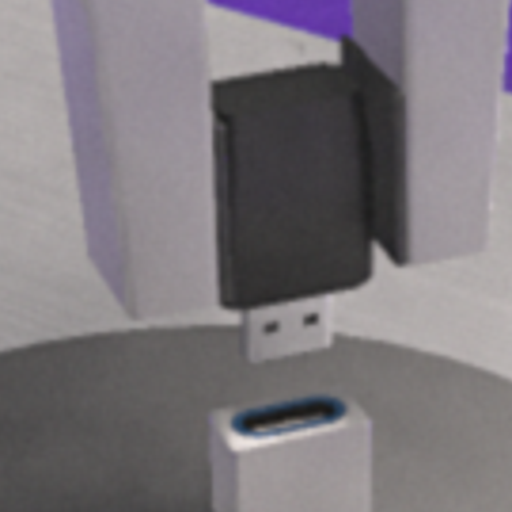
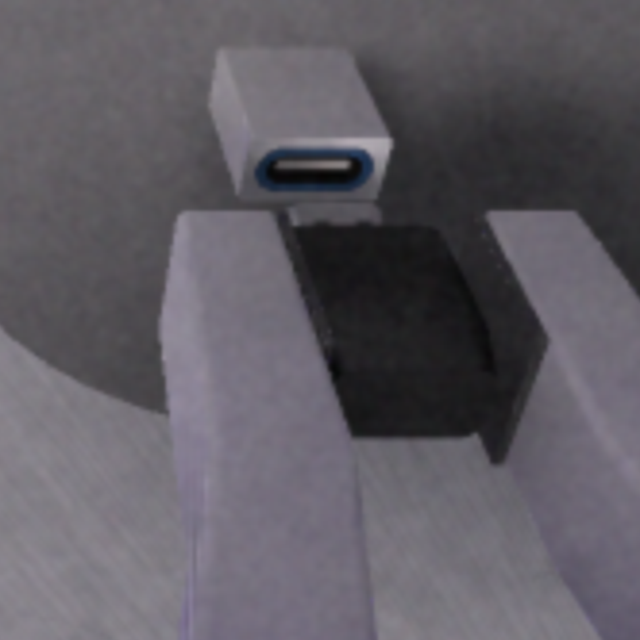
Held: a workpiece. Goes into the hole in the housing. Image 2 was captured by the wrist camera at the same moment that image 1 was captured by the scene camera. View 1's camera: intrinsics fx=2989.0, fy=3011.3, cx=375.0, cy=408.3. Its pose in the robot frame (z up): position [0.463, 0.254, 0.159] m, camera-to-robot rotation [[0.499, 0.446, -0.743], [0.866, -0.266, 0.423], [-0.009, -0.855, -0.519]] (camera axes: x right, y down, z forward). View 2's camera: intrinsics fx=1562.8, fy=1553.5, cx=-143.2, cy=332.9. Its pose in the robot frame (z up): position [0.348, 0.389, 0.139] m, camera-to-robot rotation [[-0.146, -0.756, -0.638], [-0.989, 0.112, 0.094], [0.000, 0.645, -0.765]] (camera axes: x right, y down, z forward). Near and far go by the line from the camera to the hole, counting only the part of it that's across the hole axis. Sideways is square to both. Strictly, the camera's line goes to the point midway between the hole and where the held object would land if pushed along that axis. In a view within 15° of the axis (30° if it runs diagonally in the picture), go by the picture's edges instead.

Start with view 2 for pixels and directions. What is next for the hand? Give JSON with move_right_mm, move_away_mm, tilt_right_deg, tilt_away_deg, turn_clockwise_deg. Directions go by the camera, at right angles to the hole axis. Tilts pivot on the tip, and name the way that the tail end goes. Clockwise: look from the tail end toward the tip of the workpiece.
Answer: {"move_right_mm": 0.0, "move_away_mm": 0.0, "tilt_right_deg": 0, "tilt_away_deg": 0, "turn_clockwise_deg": 0}
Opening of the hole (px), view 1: [289, 416]
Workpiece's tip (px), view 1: [287, 350]
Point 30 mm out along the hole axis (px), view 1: [280, 110]
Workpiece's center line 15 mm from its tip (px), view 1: [282, 197]
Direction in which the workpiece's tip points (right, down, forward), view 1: [0.01, 0.85, 0.52]
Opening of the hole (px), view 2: [314, 169]
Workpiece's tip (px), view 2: [331, 213]
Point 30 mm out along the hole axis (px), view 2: [401, 387]
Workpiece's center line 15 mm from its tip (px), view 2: [374, 320]
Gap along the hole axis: 6.8 mm
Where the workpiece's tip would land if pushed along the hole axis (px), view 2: [314, 169]
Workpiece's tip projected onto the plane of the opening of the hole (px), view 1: [289, 416]
